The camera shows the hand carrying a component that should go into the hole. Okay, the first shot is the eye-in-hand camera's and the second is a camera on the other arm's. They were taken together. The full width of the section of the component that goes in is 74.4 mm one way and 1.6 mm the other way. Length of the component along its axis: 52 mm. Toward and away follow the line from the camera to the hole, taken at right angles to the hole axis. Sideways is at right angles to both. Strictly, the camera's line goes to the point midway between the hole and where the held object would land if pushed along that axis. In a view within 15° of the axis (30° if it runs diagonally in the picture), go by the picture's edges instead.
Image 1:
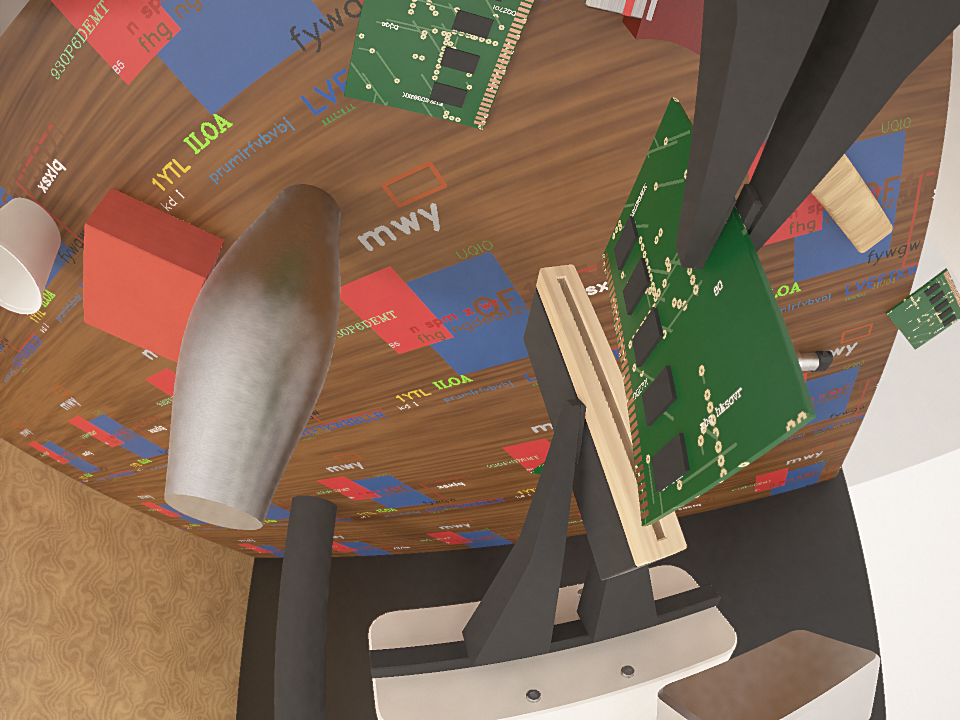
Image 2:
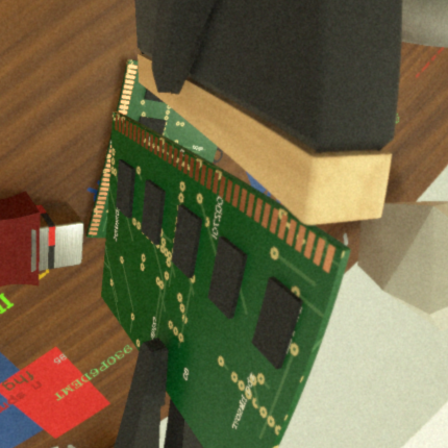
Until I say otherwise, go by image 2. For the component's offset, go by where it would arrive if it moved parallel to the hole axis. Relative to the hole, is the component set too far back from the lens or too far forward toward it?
Too far back from the lens, 1 mm.

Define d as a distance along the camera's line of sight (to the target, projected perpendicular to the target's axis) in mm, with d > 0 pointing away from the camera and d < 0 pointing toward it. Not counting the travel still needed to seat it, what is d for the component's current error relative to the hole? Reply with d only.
1

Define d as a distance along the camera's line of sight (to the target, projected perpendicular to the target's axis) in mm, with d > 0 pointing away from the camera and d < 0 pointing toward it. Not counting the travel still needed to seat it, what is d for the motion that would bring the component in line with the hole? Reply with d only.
-1

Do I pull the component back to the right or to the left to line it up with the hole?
right

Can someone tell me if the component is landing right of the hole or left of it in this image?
It's landing left of it.

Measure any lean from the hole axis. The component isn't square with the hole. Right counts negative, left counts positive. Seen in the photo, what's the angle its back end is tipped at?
4°

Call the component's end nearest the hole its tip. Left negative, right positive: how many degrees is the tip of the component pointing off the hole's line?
4°
